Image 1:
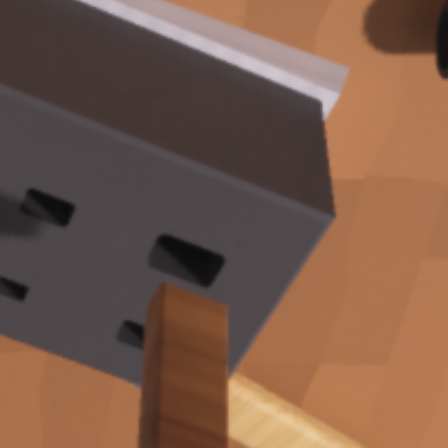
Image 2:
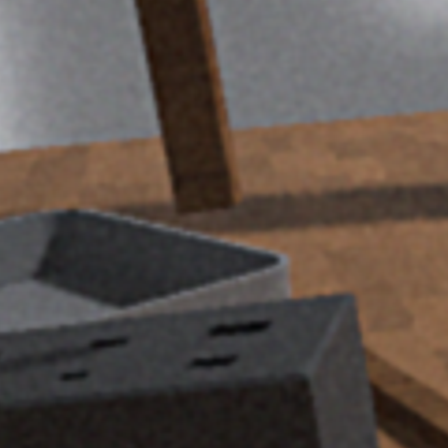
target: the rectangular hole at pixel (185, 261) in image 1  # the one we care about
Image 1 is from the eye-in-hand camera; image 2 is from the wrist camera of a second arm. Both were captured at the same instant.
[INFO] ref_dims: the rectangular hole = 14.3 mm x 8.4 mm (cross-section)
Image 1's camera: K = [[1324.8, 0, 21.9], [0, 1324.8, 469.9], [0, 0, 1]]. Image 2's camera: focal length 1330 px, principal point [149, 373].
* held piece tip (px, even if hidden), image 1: [186, 306]
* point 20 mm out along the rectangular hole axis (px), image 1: [183, 323]
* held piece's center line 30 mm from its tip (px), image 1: [183, 418]
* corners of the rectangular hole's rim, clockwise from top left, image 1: [161, 231], [228, 257], [209, 289], [142, 264]
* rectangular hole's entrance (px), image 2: [236, 329]
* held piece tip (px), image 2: [210, 207]
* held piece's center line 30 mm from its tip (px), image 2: [182, 61]
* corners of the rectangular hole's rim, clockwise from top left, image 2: [208, 326], [274, 319], [265, 331], [198, 339]
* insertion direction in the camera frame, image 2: [0.20, 0.94, 0.29]
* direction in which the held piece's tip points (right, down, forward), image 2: [0.20, 0.94, 0.29]
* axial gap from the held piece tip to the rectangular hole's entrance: 24.5 mm
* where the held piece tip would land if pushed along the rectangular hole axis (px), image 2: [231, 320]
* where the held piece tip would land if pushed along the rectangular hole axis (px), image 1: [188, 229]

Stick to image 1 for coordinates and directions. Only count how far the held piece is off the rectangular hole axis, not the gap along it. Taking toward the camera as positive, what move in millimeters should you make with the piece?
-7.3 mm

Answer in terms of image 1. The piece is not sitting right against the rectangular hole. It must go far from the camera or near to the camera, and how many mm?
Far from the camera, by 7.3 mm.

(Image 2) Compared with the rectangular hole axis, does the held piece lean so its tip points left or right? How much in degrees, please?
0°
